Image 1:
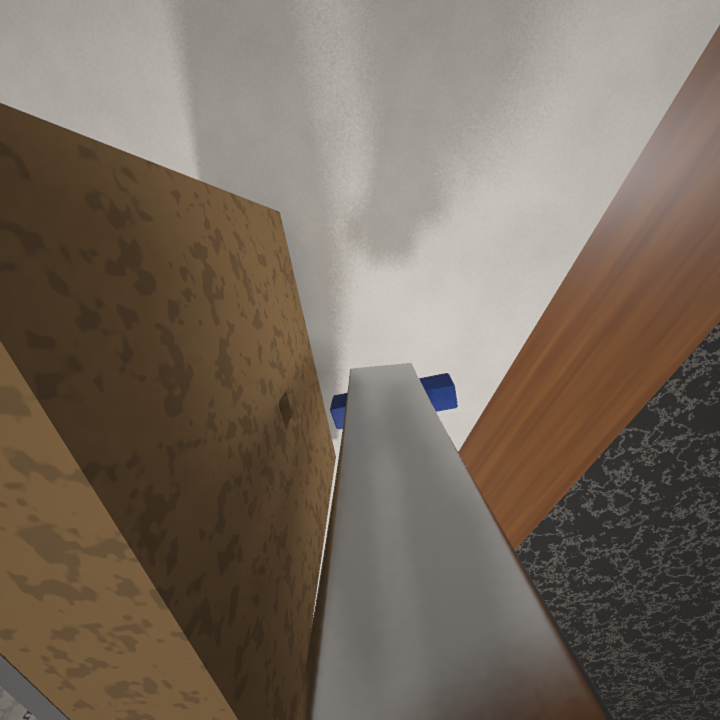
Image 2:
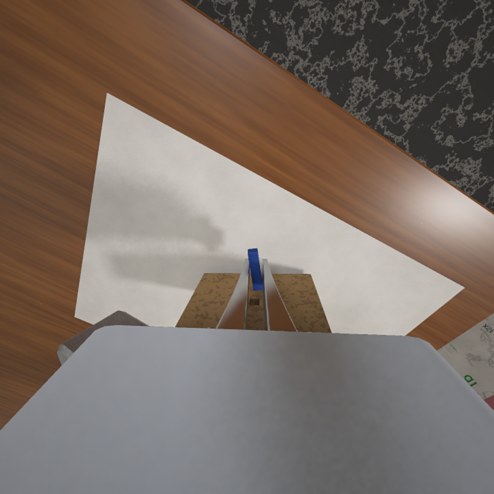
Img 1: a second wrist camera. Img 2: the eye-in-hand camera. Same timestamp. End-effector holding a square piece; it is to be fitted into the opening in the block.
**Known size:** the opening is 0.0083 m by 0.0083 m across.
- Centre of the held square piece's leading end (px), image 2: [258, 287]
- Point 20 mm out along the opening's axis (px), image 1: [356, 400]
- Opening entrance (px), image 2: [254, 301]
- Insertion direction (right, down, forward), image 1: [-0.99, 0.14, 0.08]
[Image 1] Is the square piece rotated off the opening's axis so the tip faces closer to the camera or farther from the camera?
Farther
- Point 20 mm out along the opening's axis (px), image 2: [253, 281]
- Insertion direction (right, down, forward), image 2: [0.05, 0.91, 0.41]
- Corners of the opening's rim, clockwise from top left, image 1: [286, 389], [293, 414], [286, 430], [278, 404]
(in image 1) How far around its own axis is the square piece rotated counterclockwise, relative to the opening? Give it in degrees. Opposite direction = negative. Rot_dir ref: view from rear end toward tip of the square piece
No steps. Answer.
3
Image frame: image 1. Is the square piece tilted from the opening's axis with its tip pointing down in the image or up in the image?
Down
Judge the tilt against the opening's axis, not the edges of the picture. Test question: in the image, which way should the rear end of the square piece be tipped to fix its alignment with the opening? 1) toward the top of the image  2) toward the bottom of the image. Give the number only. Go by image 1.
2
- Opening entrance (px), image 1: [286, 409]
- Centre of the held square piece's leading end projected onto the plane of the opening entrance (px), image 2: [258, 301]
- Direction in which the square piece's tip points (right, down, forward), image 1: [-0.97, 0.21, 0.14]
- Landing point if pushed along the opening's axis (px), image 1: [290, 418]
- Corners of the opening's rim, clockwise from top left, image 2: [249, 298], [259, 298], [259, 305], [248, 304]
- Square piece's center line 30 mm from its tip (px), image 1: [439, 392]
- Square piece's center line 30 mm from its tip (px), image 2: [253, 254]
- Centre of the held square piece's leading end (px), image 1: [334, 412]
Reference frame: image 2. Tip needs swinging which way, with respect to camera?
Toward the camera.
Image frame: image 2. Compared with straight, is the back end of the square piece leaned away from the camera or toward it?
Toward the camera
